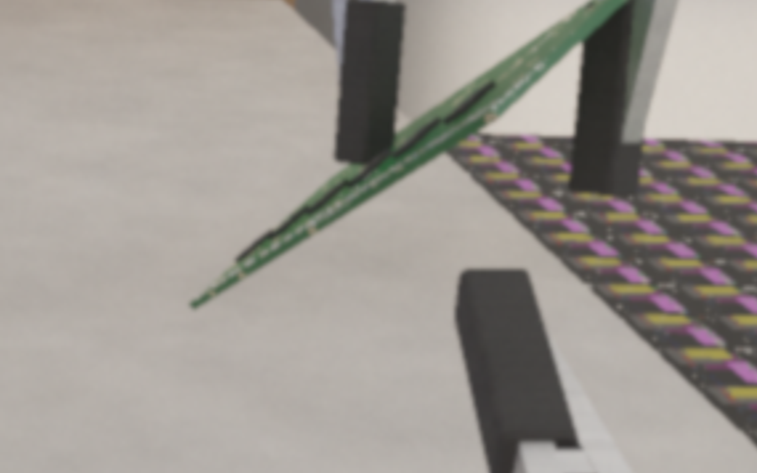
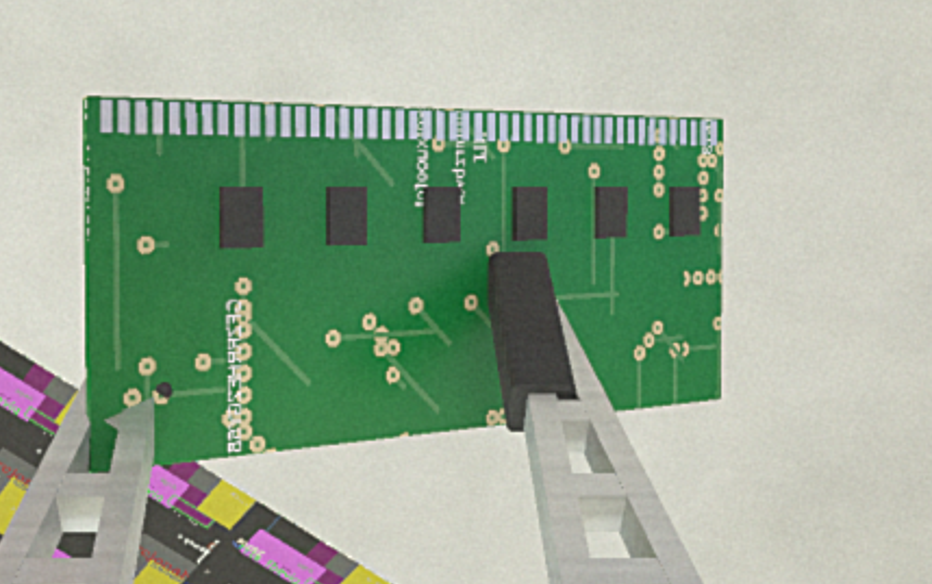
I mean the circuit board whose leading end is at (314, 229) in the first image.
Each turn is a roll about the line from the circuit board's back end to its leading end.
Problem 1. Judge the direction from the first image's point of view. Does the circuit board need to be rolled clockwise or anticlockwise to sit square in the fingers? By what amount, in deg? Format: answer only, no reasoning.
29° clockwise
